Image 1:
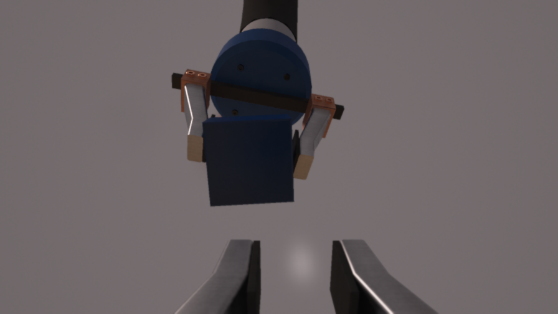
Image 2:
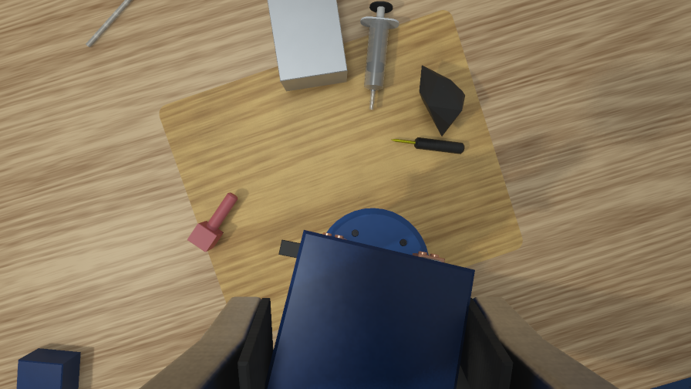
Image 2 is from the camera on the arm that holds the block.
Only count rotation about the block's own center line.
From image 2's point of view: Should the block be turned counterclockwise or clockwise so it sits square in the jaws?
Counterclockwise
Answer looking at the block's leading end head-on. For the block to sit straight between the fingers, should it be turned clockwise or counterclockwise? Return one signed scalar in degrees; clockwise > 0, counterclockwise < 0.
13
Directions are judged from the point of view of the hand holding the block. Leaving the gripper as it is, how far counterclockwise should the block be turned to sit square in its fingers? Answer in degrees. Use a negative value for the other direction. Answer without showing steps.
13
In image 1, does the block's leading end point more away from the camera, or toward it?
Toward
